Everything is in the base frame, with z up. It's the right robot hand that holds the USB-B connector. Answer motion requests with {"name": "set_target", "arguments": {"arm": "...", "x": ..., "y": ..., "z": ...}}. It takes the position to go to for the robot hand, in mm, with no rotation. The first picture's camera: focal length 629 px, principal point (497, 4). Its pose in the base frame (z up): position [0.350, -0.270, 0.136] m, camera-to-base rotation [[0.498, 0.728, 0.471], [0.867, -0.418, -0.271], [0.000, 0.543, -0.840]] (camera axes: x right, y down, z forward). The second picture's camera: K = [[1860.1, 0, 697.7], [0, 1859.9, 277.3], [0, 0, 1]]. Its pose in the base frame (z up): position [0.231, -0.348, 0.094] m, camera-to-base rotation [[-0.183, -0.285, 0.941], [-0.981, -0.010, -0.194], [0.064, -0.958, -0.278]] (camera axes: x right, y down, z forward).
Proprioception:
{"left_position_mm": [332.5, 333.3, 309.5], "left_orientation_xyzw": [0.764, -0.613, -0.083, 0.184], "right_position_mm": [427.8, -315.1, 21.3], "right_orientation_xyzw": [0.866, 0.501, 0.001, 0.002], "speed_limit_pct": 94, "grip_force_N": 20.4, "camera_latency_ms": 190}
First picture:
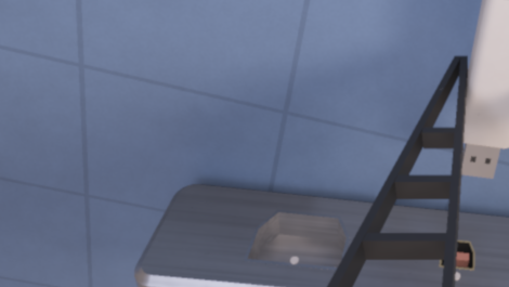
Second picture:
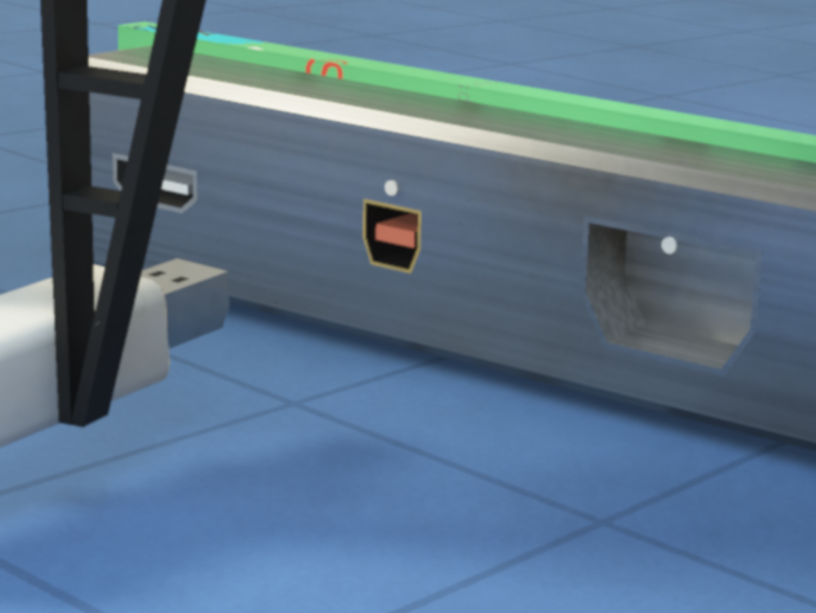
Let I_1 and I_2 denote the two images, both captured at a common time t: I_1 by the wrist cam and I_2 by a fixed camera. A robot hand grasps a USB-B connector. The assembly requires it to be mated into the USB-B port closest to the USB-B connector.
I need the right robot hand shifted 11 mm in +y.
{"name": "set_target", "arguments": {"arm": "right", "x": 427.8, "y": -304.1, "z": 21.3}}
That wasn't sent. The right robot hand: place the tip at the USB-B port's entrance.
{"name": "set_target", "arguments": {"arm": "right", "x": 455.2, "y": -337.7, "z": 21.1}}
